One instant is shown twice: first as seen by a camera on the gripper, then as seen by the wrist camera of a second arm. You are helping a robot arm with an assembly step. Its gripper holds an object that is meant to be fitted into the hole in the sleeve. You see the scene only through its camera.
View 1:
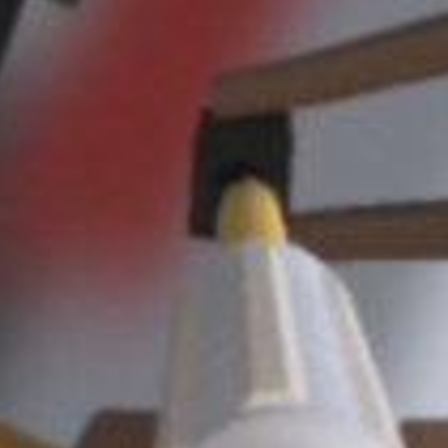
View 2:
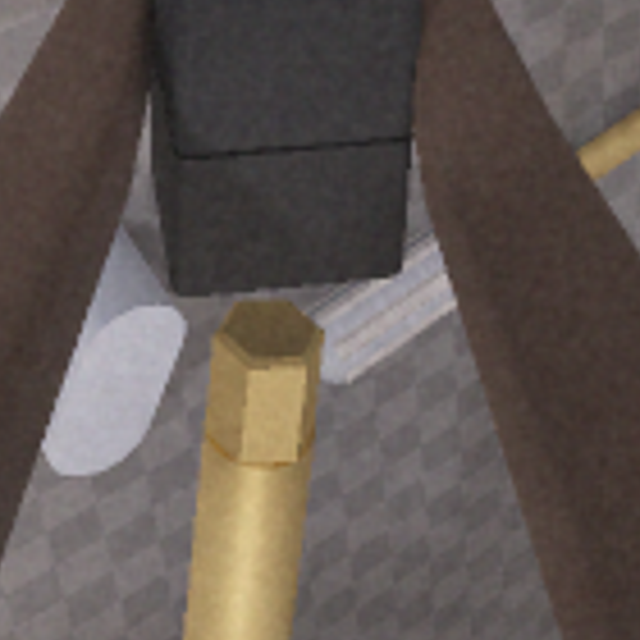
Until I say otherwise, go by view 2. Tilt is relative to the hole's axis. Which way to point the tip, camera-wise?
Toward the camera.
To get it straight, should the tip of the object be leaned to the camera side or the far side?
Lean it 3° to the camera side.
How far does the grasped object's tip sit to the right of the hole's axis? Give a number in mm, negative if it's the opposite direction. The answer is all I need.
0
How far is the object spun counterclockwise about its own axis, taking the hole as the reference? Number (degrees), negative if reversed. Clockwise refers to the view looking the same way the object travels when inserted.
1
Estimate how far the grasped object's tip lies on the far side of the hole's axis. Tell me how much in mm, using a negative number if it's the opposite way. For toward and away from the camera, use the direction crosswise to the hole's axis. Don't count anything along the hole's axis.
-1
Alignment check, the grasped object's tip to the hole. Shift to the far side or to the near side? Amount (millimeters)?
Far side, 1 mm
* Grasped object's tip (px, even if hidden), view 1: (247, 204)
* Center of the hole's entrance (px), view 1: (240, 189)
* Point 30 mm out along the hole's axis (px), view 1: (234, 237)
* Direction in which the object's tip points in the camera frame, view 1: [-0.05, -0.14, 0.99]
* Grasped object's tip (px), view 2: (270, 328)
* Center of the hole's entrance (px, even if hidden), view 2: (271, 216)
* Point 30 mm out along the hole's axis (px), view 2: (260, 496)
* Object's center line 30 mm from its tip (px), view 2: (240, 610)
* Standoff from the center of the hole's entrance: 10 mm
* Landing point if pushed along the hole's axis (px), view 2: (274, 228)
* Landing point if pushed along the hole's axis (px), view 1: (249, 189)
